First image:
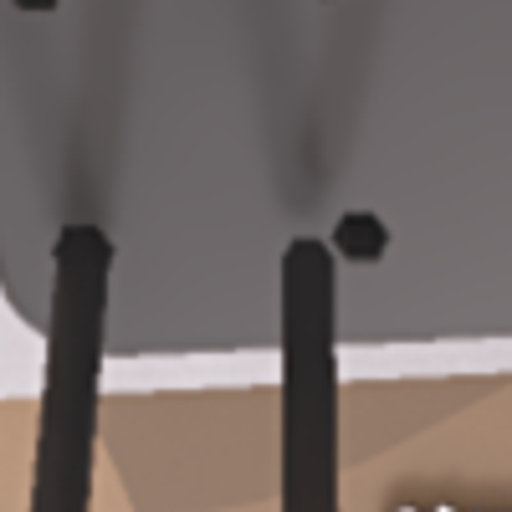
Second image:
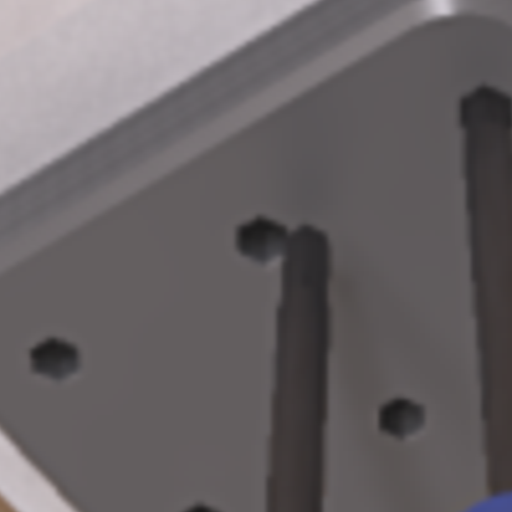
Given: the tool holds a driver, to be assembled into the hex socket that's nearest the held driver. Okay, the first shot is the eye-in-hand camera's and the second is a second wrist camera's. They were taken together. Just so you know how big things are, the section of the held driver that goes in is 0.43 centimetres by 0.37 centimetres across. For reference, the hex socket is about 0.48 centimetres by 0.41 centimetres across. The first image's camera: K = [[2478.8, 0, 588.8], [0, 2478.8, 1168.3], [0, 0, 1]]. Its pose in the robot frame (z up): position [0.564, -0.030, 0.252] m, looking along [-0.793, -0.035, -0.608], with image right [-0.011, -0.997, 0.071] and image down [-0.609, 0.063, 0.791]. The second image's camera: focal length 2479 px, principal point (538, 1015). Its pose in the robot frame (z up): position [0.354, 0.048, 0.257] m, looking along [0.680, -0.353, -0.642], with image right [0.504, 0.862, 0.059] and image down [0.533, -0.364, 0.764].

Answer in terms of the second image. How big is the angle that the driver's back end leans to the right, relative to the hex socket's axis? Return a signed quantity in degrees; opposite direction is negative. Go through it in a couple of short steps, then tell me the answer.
Tip at (307, 245)
30 mm back along its center line: (297, 453)
If it were straight, that would be at (307, 467)
The difference has a component of 10.0 px to the left
At about 13.2 px/mm, that's 10.0 / 13.2 = 0.8 mm
Its back end leans asin(0.8 / 30) = 2° that way, so its tip points to the right
Final answer: -2
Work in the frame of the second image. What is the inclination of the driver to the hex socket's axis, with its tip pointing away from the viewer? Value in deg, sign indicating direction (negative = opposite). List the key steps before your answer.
Tip at (307, 245)
30 mm back along its center line: (297, 453)
If it were straight, that would be at (307, 467)
The difference has a component of 13.3 px toward the viewer
At about 10.71 px/mm, that's 13.3 / 10.71 = 1.2 mm
Its back end leans asin(1.2 / 30) = 2° that way, so its tip points away from the viewer
Final answer: 2
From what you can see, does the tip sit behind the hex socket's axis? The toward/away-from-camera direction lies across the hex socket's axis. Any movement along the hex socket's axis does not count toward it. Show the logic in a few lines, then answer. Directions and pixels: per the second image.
The second image: tip at (307, 245), hex socket at (262, 242)
The first image: tip at (308, 256), hex socket at (360, 237)
Let g be the gap along the axis, d the offset away from the second image's camera, and s the offset to the right in the second image
s ≈ 3.7 mm
In the second image it looks 0.1 mm out along the axis: 0.54 g + 0.84 d - 0.01 s = 0.1
In the first image it looks 1.4 mm out along the axis: 0.53 g - 0.72 d - 0.45 s = 1.4
Solving: g = 3.2 mm, d = -1.9 mm
Final answer: no
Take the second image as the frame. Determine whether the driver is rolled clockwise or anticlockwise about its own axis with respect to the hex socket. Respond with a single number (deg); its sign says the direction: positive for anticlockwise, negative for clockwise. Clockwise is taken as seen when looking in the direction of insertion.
-1
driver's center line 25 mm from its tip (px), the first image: (309, 462)
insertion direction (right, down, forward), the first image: [-0.07, -0.79, 0.61]
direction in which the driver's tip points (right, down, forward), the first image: [-0.07, -0.82, 0.57]
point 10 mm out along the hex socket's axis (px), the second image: (261, 310)
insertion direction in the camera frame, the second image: [-0.06, -0.76, 0.64]
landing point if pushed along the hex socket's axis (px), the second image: (307, 223)
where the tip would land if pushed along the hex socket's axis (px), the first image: (308, 233)
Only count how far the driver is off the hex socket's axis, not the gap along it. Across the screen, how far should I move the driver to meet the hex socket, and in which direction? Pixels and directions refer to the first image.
4.2 mm to the right
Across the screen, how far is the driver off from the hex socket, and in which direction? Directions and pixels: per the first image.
4.2 mm to the left
